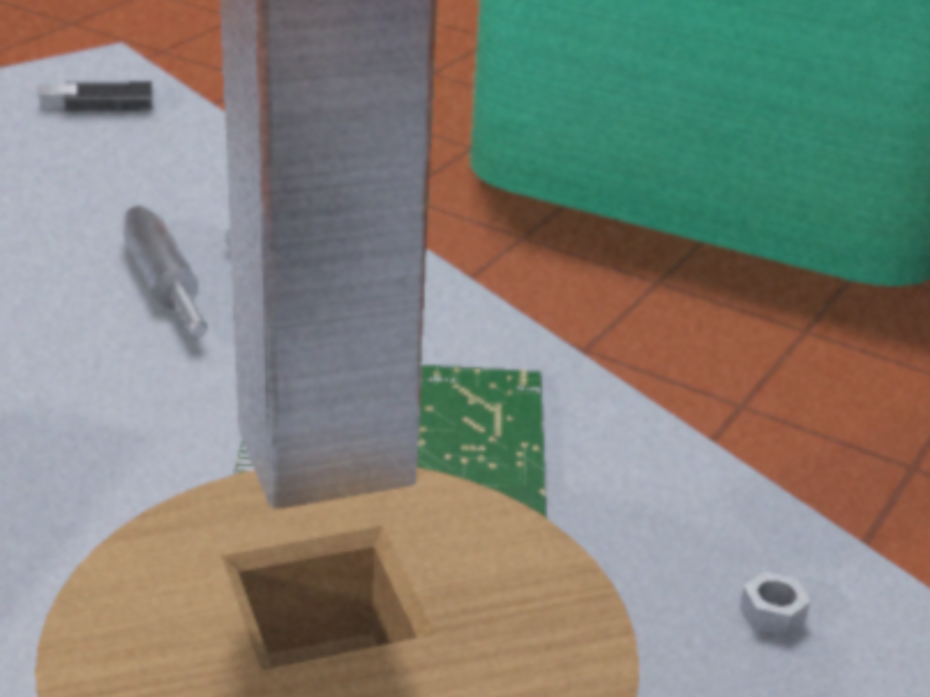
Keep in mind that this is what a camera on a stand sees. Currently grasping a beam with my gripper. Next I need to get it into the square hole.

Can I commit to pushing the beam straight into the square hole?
Yes. It's lined up and straight, so guide it straight in.
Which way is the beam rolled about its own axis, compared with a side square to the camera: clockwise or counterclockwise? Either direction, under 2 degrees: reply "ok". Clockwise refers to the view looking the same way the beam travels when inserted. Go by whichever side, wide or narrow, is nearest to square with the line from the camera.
counterclockwise
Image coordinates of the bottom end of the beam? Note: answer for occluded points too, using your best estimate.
[325, 453]
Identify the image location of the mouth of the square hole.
[325, 593]
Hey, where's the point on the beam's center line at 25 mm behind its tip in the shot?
[325, 292]
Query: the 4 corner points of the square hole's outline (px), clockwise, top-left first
[237, 561], [374, 536], [418, 627], [271, 657]
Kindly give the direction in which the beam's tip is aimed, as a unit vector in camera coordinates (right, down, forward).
[-0.05, 0.81, 0.58]
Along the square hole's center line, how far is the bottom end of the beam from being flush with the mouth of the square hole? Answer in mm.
25.1 mm
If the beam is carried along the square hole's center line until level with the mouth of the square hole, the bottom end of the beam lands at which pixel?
[325, 593]
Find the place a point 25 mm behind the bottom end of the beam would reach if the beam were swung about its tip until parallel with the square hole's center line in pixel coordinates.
[325, 292]
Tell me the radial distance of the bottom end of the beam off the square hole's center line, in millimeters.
0.0
